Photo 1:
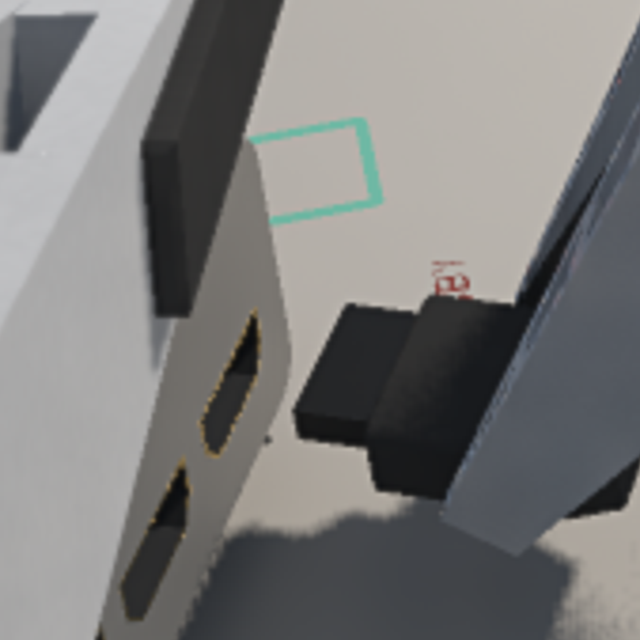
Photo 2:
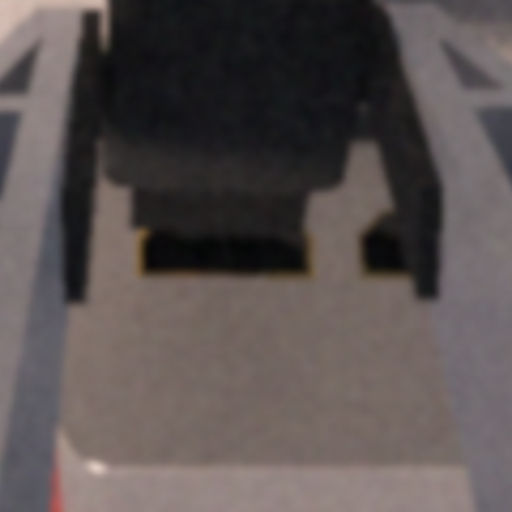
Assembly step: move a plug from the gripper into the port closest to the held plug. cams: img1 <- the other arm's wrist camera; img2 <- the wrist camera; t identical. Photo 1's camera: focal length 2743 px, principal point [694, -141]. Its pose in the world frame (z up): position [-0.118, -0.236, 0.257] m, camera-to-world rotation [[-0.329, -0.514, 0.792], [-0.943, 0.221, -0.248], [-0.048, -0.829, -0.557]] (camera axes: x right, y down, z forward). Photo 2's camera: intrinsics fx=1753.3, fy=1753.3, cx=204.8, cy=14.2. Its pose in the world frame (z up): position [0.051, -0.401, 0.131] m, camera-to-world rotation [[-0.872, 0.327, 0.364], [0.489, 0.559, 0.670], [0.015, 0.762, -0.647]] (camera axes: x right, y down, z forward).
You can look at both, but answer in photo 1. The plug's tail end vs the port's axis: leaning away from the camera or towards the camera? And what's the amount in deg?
2 deg towards
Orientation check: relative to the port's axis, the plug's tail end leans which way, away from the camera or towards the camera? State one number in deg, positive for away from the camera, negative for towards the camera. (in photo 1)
-2
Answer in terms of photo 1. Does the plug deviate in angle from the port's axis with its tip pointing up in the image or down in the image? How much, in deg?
1 deg up
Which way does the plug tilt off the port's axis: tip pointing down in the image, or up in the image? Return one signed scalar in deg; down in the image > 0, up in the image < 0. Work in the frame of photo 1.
-1
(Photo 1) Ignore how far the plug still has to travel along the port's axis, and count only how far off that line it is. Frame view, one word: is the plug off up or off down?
up
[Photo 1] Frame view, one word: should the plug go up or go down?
down
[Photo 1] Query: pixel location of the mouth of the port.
[233, 389]
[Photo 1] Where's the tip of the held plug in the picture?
[322, 378]
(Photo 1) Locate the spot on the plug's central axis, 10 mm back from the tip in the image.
[401, 389]
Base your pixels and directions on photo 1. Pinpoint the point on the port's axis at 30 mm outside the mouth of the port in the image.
[472, 418]
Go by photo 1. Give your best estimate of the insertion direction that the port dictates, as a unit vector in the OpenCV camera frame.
[-0.98, -0.07, 0.19]
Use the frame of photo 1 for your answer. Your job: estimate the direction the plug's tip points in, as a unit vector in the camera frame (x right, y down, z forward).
[-0.97, -0.09, 0.23]
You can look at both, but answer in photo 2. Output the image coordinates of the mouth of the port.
[225, 243]
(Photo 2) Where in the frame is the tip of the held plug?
[215, 202]
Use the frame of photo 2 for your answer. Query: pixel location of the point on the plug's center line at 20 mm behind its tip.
[230, 90]
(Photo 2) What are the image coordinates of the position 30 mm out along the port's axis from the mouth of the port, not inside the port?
[236, 79]
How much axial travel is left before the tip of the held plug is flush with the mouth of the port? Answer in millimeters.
11 mm
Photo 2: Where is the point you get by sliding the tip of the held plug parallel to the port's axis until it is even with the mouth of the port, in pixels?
[212, 258]
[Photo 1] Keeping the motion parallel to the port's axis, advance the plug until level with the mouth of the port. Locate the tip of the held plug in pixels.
[235, 368]
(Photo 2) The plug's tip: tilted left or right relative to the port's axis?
Left
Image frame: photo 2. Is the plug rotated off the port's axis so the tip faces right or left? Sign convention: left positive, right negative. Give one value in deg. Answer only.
+2
